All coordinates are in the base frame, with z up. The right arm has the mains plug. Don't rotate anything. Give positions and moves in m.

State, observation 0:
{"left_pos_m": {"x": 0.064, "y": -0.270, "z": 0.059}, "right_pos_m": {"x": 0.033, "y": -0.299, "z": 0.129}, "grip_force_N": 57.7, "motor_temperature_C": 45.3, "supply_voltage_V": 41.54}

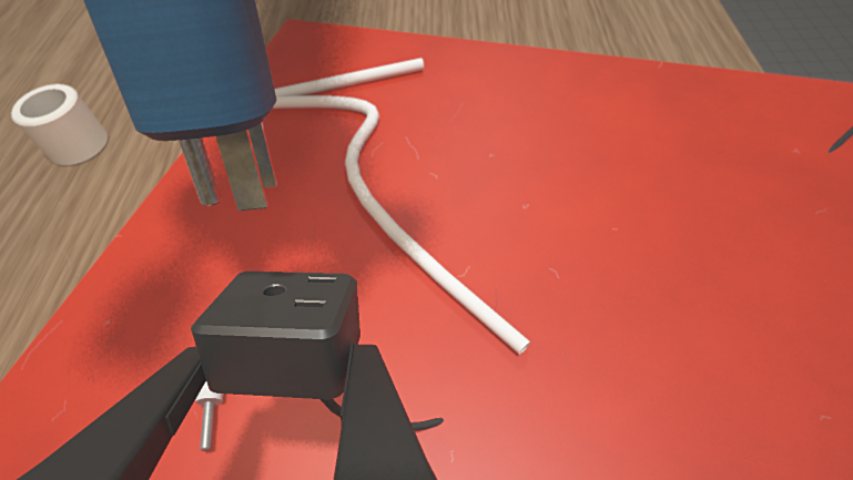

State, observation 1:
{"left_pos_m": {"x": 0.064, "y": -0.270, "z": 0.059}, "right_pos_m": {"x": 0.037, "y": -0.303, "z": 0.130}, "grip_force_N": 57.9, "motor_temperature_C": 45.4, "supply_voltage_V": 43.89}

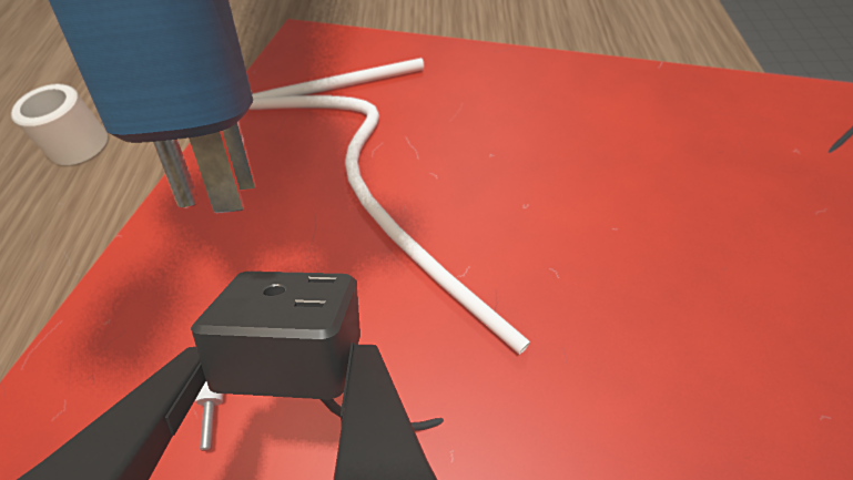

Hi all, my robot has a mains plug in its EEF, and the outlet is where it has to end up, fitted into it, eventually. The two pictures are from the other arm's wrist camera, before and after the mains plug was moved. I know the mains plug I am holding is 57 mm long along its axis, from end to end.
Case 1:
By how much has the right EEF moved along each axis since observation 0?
{"x": 0.004, "y": -0.004, "z": 0.001}
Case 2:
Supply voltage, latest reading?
43.89 V
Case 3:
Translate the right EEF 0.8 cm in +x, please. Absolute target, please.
{"x": 0.045, "y": -0.303, "z": 0.130}
